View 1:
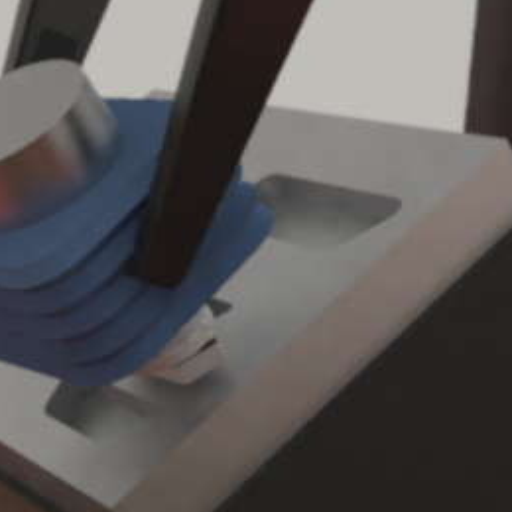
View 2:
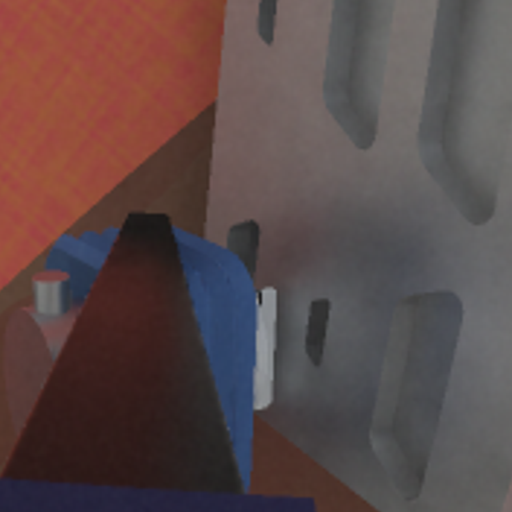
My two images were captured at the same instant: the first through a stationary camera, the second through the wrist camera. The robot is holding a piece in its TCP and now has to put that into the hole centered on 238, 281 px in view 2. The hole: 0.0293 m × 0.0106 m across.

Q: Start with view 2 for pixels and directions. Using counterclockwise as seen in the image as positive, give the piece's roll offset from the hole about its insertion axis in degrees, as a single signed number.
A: 6.0
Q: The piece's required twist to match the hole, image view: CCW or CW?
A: CW
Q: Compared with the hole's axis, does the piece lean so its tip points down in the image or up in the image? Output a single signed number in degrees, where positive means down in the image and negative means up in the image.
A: -0.3
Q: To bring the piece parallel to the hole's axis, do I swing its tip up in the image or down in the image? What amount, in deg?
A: down, 0.3°
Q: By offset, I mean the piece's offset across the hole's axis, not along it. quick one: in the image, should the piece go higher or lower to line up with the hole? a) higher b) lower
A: a
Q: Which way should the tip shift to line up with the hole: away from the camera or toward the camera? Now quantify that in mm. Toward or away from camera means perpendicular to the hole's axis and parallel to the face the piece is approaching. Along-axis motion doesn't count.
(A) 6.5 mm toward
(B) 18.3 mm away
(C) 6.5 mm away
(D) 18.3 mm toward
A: C
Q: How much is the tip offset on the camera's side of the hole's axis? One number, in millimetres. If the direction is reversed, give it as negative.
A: 6.5
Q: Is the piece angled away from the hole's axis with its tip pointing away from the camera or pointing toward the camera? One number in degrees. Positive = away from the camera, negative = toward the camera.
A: -1.0
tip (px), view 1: [167, 361]
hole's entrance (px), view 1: [91, 406]
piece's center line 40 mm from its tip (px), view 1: [37, 174]
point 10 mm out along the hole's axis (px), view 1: [60, 362]
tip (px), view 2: [263, 343]
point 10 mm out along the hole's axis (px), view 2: [199, 288]
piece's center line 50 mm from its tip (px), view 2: [39, 399]
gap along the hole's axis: 1.6 mm
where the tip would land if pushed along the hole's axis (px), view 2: [270, 341]
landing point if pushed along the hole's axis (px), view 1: [171, 368]
